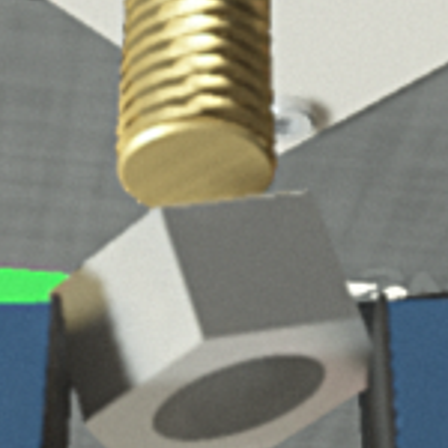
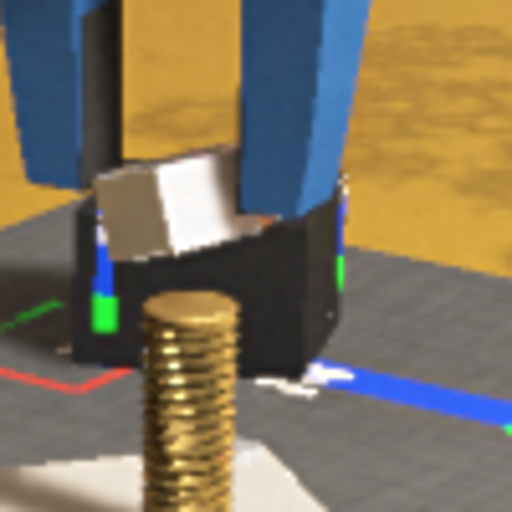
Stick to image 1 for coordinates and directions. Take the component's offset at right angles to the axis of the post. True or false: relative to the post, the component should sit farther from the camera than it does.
False

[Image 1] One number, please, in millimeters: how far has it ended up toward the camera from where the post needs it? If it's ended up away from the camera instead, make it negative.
-1 mm

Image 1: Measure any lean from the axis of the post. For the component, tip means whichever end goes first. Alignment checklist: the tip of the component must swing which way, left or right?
right

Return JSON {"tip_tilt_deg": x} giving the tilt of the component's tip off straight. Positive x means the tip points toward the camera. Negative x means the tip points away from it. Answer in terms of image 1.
{"tip_tilt_deg": 5}
